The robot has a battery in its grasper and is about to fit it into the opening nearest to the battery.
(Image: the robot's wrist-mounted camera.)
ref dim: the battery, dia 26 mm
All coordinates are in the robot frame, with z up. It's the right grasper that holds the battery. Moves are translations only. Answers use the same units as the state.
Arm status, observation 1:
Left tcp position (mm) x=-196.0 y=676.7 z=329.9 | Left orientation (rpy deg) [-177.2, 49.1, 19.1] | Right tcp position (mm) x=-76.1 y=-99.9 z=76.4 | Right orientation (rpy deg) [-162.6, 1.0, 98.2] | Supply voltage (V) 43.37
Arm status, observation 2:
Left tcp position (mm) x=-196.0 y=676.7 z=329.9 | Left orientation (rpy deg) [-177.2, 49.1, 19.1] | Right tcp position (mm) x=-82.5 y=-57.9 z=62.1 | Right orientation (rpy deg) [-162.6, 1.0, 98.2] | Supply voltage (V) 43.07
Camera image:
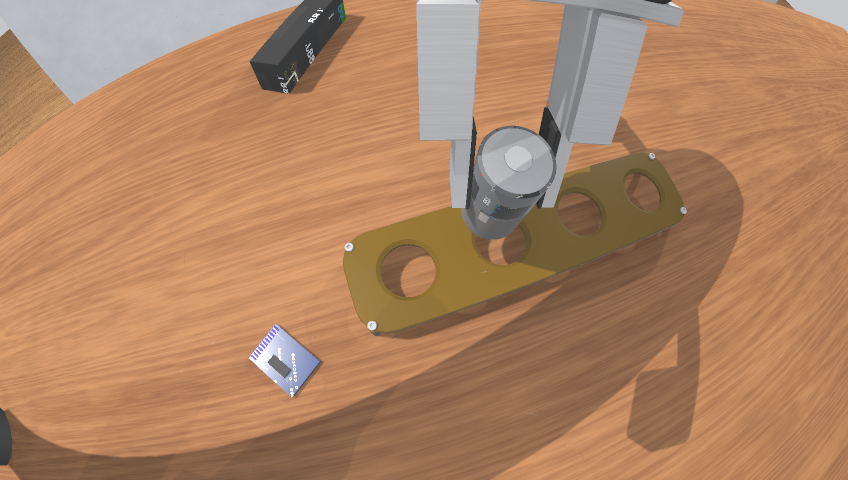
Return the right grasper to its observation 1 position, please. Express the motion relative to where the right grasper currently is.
x=6.4 y=-42.0 z=14.3
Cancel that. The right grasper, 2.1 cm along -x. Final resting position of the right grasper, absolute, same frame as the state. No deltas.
x=-103.5 y=-57.9 z=62.1
